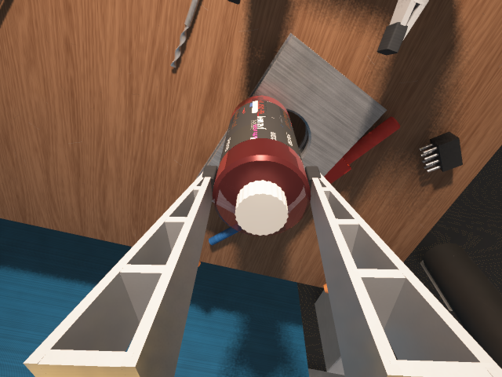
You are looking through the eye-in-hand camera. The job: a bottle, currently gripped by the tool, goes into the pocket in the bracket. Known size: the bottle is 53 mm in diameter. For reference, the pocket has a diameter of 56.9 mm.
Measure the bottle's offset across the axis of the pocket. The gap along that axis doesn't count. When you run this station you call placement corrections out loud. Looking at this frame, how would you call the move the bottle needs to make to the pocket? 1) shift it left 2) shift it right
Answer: 2
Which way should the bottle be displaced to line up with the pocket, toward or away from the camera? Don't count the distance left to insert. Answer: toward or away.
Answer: away
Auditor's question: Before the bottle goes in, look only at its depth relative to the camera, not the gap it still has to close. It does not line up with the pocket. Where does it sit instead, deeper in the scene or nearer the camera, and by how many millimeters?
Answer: Nearer the camera, 17.4 mm
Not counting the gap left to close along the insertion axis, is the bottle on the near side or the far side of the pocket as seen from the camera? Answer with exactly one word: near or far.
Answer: near
